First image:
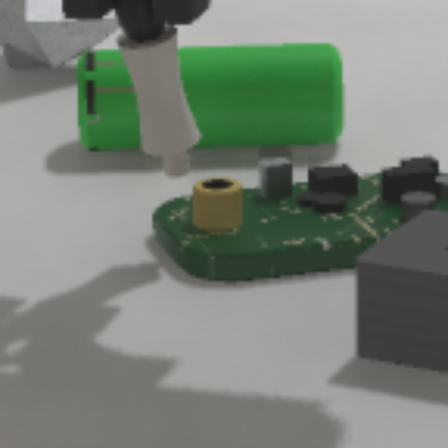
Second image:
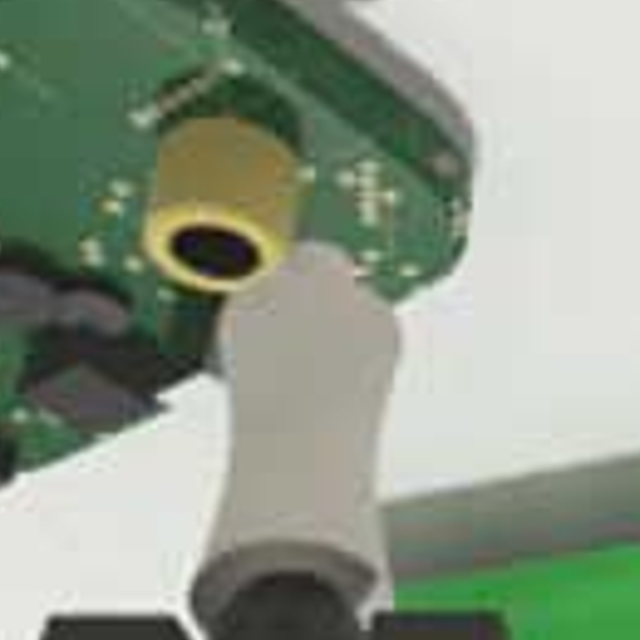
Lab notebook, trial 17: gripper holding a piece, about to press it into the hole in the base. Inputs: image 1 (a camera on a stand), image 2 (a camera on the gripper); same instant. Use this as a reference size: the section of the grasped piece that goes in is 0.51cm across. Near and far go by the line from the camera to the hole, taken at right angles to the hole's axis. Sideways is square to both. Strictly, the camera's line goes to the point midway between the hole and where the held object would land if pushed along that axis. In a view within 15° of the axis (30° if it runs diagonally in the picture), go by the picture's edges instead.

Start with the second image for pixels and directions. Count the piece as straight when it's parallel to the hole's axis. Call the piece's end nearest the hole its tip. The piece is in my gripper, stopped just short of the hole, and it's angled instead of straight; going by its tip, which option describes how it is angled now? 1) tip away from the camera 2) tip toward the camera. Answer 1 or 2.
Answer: 1

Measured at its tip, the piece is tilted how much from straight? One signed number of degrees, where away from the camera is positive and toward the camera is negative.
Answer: +13°

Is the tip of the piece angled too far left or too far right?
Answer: Too far left

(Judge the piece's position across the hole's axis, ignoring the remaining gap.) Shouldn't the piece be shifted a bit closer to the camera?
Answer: No

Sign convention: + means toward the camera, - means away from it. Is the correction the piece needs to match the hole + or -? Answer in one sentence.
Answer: The correction is -.

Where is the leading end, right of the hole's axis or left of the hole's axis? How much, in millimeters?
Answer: right, 6.7 mm

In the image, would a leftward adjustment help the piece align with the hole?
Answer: Yes
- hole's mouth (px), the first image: (217, 184)
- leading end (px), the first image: (177, 172)
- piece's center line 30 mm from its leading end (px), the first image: (146, 34)
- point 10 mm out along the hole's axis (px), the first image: (216, 135)
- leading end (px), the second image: (317, 269)
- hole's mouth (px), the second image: (215, 252)
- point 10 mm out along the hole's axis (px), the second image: (192, 372)
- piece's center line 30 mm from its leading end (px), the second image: (292, 607)
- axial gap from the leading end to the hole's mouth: 2.4 mm
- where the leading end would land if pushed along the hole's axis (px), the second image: (321, 241)
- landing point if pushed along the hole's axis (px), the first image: (178, 183)

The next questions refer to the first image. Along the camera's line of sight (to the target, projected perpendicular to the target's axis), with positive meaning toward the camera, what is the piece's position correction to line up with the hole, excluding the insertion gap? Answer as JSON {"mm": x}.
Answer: {"mm": 1.1}
